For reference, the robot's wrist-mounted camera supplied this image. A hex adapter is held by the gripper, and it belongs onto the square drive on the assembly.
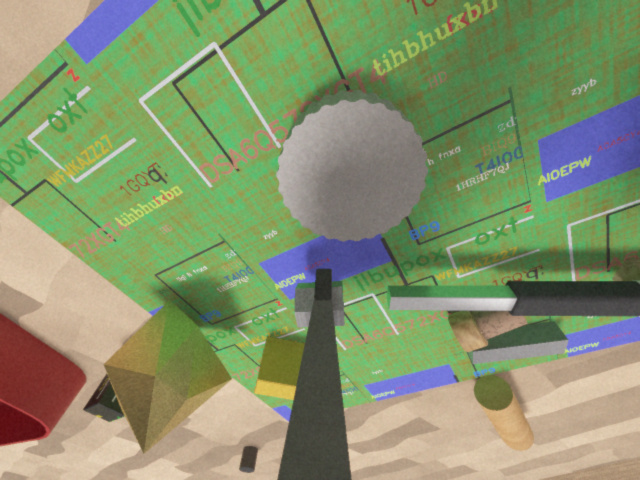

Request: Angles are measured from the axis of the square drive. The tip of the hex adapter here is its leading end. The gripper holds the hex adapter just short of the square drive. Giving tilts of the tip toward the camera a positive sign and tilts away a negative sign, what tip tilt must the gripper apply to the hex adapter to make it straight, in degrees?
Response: -2°
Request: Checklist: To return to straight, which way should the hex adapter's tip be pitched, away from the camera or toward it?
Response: The tip should be pitched 2° away from the camera.
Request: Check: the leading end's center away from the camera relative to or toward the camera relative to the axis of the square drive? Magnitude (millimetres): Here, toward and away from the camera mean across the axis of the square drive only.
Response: Hard to tell from this view: somewhere between 8 mm toward and 5 mm away. A closer look or another angle would help.
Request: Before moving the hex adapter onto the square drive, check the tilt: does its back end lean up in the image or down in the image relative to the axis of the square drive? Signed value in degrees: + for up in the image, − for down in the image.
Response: -3
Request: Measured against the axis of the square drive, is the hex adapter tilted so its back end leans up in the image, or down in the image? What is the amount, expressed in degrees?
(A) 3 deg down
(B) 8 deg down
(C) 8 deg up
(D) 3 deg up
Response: A
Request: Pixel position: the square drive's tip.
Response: [388, 297]
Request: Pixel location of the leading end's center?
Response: [343, 302]
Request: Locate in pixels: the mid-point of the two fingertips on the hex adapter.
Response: [324, 293]
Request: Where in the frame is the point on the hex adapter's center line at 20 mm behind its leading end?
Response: [305, 304]
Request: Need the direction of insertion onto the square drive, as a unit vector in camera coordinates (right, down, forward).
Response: [1.00, 0.00, -0.04]
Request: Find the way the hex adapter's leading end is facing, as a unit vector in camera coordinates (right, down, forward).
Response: [1.00, -0.06, -0.08]
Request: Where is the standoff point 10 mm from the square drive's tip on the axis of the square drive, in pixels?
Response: [369, 297]
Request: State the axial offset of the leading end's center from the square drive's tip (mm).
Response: 24 mm
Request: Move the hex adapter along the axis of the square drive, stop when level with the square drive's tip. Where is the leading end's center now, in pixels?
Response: [389, 302]
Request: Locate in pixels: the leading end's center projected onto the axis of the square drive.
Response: [343, 297]
